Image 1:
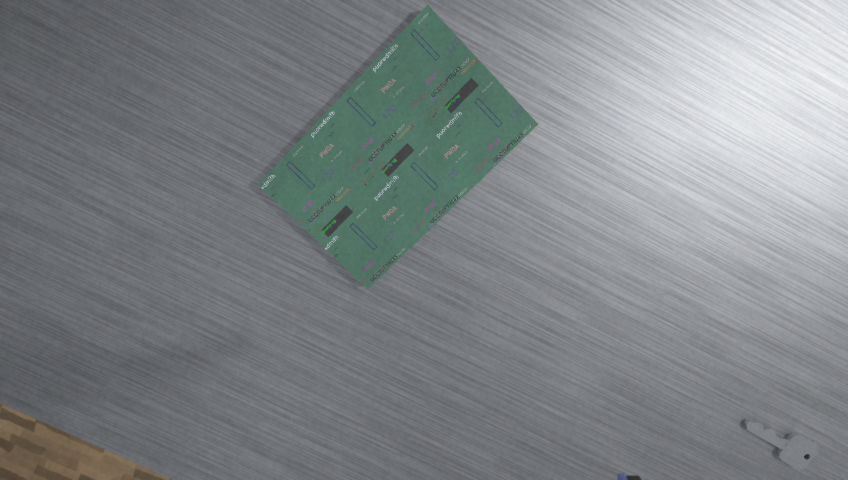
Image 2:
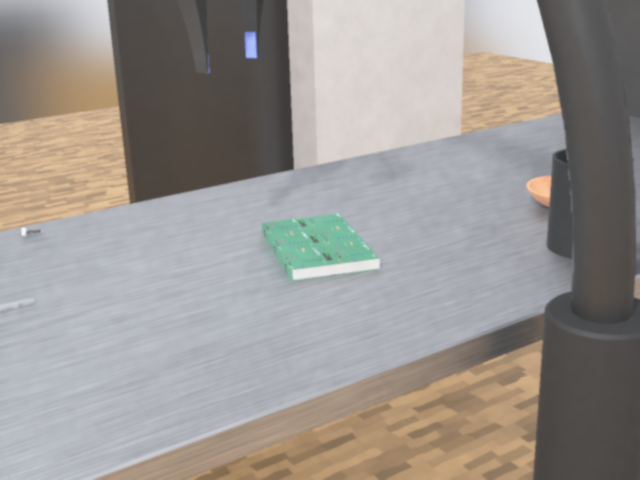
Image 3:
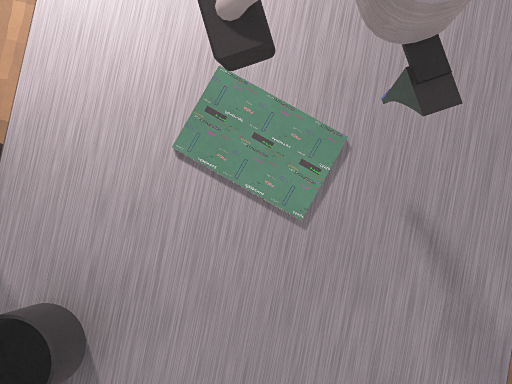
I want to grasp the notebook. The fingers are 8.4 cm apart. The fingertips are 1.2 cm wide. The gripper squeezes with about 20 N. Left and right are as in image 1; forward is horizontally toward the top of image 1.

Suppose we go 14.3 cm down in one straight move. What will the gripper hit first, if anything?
Nothing
